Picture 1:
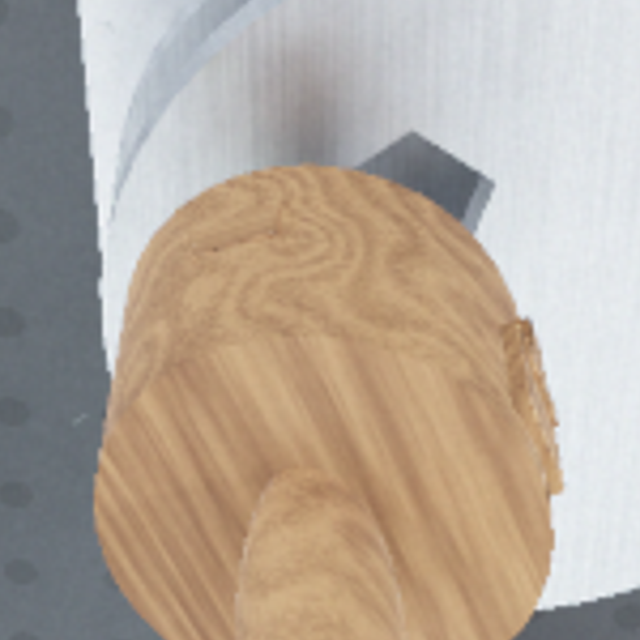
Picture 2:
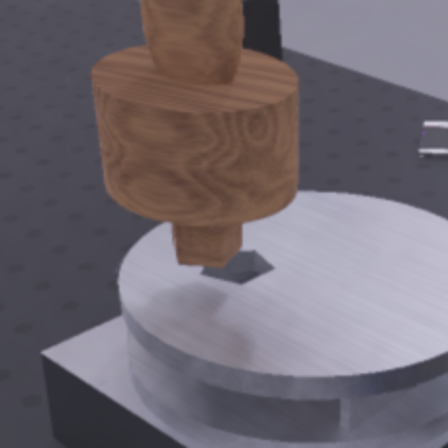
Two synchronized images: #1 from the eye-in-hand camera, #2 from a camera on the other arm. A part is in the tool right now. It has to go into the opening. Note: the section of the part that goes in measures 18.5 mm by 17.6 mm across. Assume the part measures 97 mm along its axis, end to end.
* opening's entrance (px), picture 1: (410, 209)
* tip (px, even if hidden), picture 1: (325, 249)
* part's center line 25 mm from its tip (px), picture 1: (325, 389)
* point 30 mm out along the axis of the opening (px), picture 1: (435, 356)
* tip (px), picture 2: (205, 251)
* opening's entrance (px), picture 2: (236, 265)
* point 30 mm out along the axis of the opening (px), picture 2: (232, 159)
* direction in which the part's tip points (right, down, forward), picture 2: [-0.05, 0.78, 0.62]
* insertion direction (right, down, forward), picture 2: [-0.03, 0.82, 0.57]
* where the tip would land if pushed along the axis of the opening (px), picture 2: (207, 279)
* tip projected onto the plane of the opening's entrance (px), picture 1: (322, 212)

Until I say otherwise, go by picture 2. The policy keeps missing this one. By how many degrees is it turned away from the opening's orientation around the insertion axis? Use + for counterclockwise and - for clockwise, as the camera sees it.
20°

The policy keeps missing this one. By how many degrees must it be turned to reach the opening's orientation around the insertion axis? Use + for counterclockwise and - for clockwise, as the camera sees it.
-20°

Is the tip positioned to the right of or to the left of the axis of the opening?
left

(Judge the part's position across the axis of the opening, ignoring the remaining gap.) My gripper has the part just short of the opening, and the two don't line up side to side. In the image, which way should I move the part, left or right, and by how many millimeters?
Right, 7.8 mm

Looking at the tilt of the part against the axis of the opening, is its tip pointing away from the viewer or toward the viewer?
away

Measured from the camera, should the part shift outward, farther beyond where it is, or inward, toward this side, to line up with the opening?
Outward
